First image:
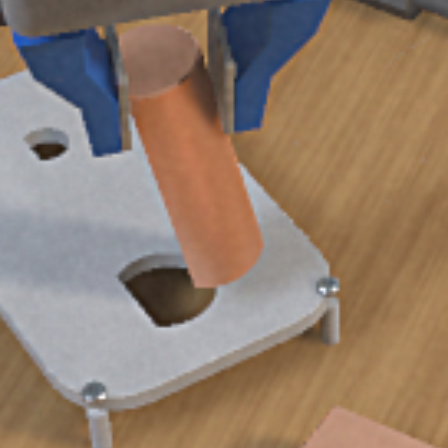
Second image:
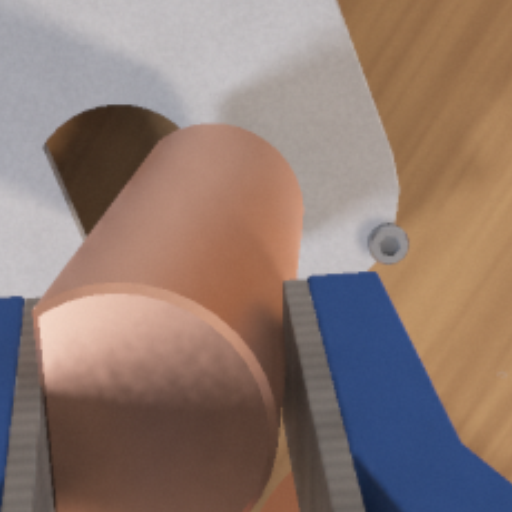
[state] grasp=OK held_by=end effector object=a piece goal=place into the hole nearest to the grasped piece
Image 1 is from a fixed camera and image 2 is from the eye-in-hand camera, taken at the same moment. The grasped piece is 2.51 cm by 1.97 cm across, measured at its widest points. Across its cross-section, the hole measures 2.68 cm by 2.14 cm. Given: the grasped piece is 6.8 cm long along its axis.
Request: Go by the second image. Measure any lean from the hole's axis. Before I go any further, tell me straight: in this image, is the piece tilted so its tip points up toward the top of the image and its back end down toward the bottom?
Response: Yes
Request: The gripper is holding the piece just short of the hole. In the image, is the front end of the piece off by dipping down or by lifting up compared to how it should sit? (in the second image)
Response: up
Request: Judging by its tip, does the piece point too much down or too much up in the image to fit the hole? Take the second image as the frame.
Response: up
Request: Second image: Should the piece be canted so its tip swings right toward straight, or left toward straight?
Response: Left
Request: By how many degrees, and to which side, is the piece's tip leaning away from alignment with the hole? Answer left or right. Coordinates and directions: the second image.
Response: 10 degrees, right
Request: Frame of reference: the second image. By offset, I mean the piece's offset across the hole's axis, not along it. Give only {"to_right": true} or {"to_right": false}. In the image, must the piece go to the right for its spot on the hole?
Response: {"to_right": false}
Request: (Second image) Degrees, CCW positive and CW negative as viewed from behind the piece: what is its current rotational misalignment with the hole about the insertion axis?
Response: -18°
